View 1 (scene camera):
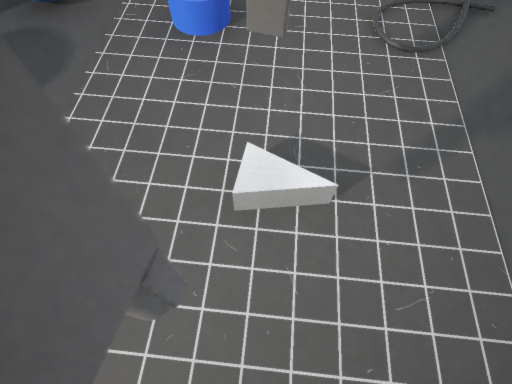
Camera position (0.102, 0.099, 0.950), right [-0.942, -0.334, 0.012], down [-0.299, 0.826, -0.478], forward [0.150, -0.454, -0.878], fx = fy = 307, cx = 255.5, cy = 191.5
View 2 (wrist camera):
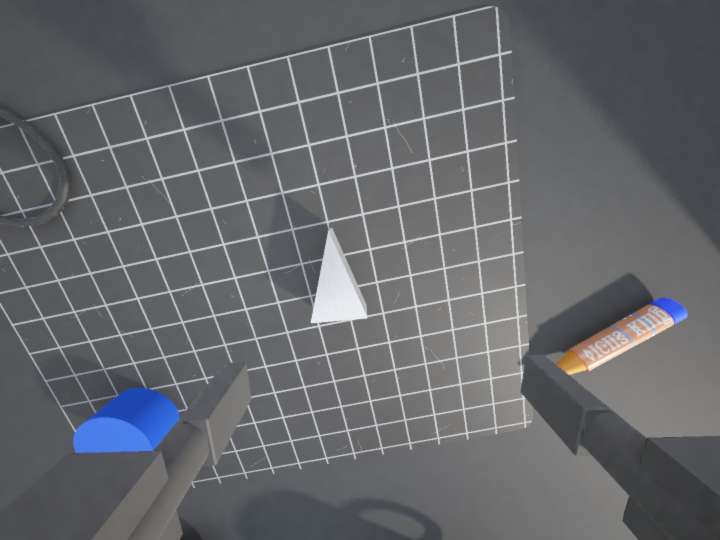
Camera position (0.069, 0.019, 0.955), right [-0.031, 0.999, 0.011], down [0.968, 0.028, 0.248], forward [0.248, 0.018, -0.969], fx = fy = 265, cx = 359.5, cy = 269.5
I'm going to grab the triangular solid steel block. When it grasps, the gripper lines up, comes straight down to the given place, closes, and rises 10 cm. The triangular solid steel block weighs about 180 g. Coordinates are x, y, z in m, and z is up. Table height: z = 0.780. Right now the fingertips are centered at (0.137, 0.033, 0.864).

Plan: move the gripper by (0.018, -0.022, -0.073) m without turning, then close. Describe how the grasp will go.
The fingers miss it, and close on air.
